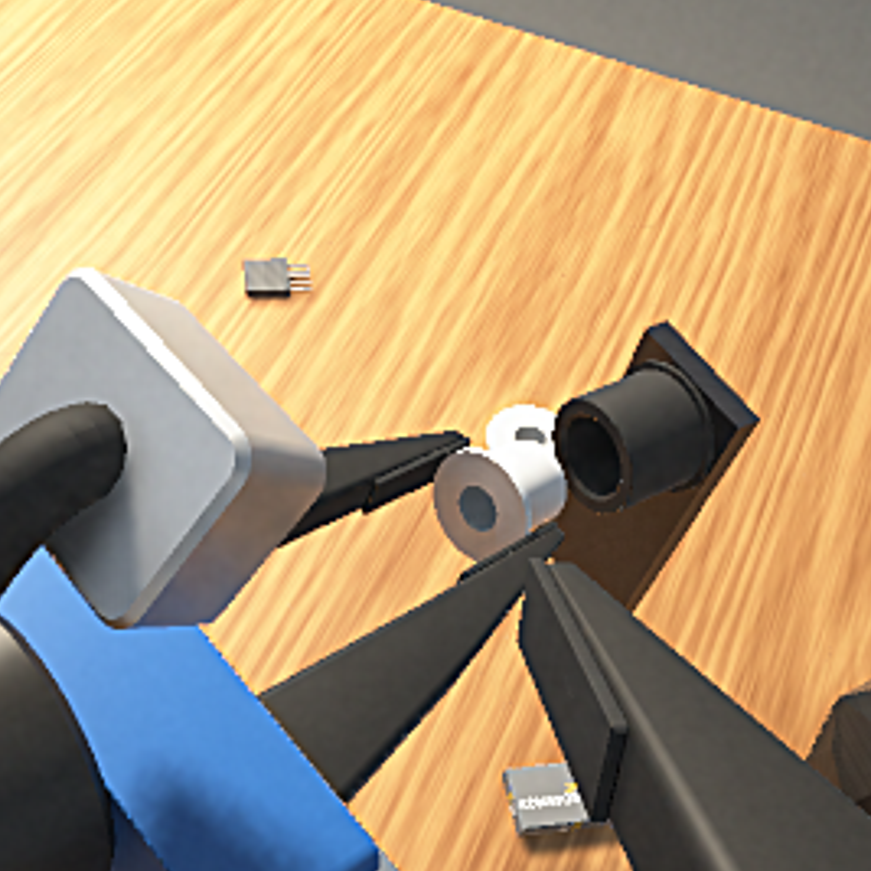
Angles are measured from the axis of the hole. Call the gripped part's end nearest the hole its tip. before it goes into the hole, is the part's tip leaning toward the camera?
no
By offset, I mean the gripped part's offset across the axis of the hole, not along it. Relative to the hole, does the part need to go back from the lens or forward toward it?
Back from the lens, 4.1 mm.
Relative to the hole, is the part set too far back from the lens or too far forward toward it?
Too far forward toward the lens, 4.1 mm.
